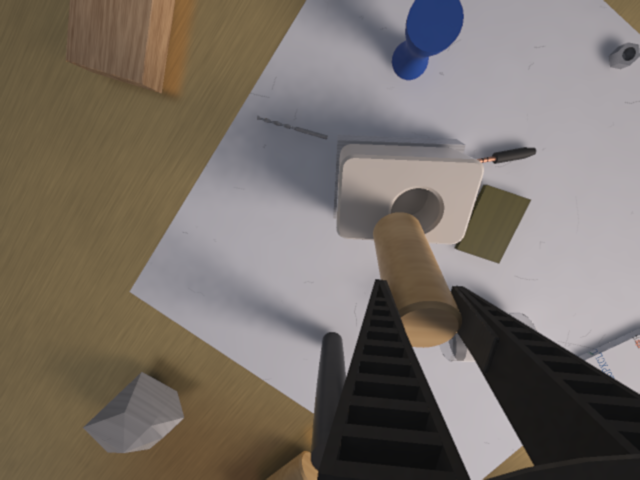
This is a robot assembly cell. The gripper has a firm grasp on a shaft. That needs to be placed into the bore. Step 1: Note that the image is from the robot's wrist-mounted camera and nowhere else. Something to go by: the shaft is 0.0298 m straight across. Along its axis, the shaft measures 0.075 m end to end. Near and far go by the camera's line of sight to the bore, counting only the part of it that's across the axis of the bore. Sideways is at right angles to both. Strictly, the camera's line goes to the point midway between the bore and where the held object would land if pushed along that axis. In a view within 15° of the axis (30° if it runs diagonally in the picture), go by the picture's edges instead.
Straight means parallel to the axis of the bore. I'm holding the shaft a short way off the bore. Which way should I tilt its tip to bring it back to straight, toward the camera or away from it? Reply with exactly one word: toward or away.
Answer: away

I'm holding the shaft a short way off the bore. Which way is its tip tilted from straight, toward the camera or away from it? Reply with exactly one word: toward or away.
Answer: toward

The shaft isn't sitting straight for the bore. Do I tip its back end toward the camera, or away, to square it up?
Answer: Toward

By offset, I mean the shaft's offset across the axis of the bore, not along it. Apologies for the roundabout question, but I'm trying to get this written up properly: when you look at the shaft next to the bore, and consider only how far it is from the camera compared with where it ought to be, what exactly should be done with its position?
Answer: Move it closer to the camera

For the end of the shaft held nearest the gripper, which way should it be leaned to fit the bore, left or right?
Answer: right

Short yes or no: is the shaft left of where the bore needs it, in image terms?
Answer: Yes

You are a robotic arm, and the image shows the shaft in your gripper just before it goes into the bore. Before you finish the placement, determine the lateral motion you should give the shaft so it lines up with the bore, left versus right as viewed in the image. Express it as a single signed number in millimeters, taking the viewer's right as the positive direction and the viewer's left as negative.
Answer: +15.9 mm
